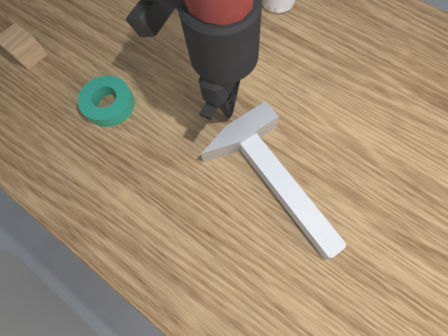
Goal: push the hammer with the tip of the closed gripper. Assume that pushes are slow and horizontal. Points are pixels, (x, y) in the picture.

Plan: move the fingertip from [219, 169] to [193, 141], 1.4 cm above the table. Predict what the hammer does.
It slides, and turns clockwise by about 25° (seen from above).
